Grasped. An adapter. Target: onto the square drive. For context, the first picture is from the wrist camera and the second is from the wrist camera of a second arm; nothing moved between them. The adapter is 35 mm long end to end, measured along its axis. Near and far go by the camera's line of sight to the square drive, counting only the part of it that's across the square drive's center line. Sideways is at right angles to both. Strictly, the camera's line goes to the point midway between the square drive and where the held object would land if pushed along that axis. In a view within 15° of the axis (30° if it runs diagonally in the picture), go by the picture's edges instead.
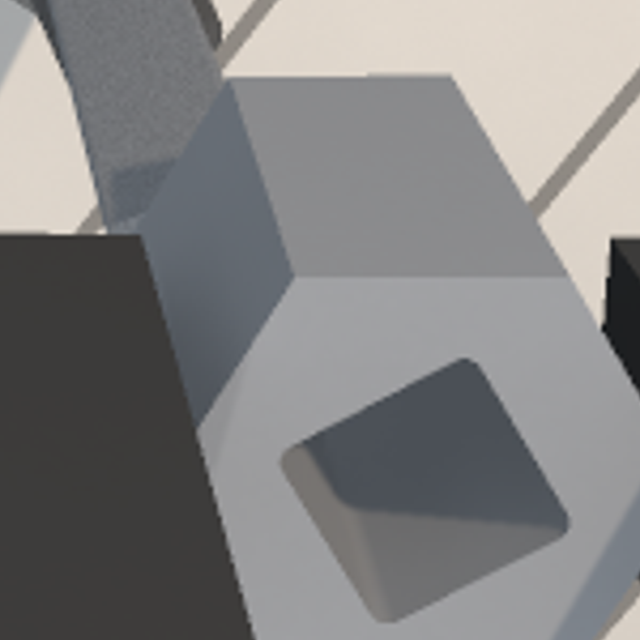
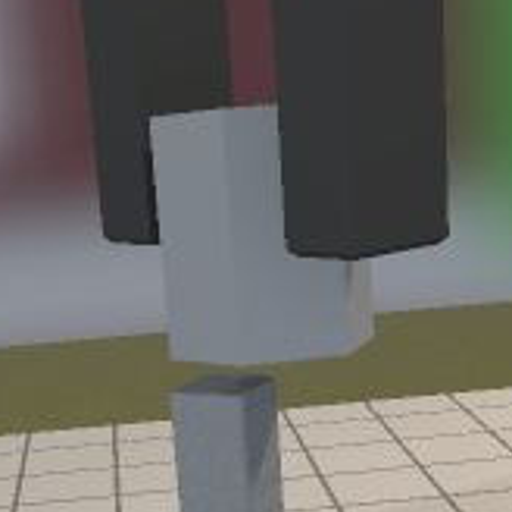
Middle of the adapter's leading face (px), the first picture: (335, 253)
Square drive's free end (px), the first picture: (212, 269)
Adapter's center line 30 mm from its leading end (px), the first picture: (410, 452)
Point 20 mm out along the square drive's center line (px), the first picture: (256, 399)
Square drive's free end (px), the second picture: (222, 384)
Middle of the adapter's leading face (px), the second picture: (274, 349)
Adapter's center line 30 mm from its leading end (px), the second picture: (259, 144)
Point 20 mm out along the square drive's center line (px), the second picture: (213, 254)
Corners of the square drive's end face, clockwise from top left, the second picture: (167, 392), (205, 373), (277, 376), (242, 395)
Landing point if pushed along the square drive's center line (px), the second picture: (276, 385)
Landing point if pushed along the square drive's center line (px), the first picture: (320, 220)
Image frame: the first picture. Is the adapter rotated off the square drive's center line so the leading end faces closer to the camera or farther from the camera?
Farther
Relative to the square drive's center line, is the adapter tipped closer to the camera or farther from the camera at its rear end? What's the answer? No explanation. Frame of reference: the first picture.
Closer
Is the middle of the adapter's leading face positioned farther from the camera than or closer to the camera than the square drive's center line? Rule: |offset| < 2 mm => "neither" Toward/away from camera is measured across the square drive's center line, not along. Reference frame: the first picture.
neither
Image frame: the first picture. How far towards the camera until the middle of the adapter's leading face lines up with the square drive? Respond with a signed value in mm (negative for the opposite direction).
-0.7
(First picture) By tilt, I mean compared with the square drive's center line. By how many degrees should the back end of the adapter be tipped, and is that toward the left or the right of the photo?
2°, toward the right.
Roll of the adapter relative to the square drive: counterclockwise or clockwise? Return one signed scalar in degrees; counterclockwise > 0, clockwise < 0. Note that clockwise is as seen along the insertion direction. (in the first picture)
8
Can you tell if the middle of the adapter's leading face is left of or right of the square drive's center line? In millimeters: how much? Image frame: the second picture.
Right, 8.1 mm
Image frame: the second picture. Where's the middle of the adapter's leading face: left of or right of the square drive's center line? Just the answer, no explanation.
Right
